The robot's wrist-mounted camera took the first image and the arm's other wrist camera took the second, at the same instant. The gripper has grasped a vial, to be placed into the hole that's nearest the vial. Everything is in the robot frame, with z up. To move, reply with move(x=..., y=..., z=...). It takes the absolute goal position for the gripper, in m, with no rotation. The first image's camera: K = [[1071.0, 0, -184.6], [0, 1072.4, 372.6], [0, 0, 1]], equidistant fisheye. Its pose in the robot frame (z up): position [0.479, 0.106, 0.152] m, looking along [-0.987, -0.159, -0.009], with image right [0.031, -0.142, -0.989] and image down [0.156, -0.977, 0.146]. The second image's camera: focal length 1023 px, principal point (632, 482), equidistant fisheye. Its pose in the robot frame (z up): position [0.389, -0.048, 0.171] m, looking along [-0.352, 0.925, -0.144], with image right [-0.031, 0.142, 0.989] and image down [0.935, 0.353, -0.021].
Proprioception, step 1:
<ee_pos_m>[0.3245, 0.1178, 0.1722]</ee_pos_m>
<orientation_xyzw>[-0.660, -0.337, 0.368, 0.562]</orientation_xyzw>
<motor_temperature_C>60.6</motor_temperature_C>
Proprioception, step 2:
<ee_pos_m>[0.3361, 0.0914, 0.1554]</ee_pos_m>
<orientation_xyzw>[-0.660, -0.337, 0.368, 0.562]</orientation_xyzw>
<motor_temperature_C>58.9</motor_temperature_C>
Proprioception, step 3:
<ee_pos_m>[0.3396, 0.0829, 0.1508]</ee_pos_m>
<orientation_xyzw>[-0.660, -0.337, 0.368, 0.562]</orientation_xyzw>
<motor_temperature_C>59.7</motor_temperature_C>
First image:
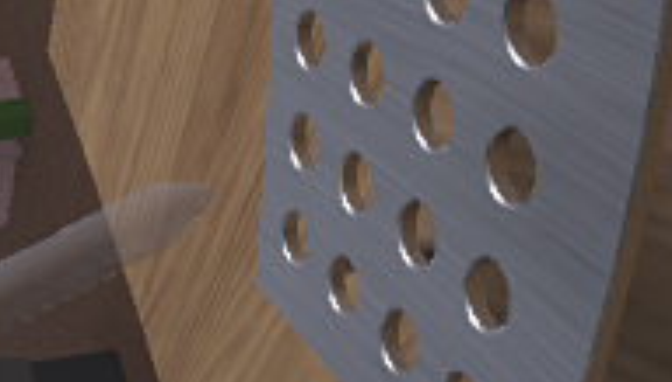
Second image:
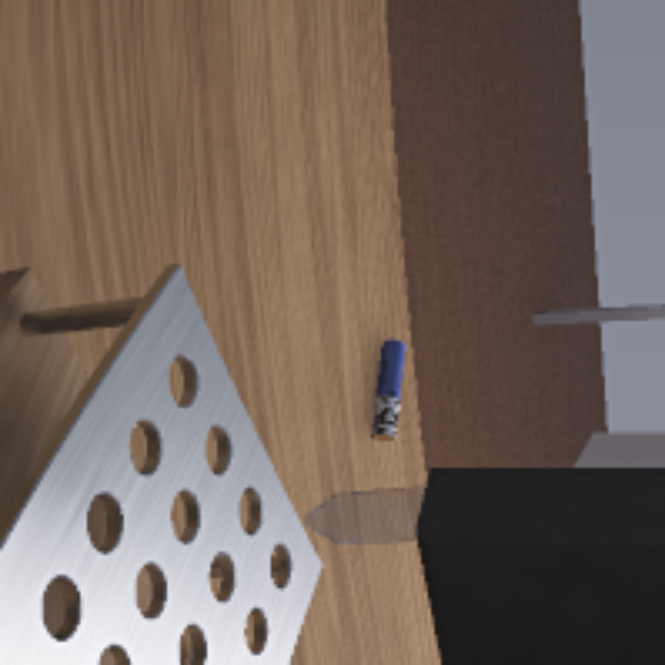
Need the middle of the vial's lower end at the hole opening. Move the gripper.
move(x=0.3391, y=0.0815, z=0.1264)
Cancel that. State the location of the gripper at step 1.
[0.3245, 0.1178, 0.1722]
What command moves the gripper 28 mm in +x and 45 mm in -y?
move(x=0.3676, y=0.0379, z=0.1508)
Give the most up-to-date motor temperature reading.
59.7 C
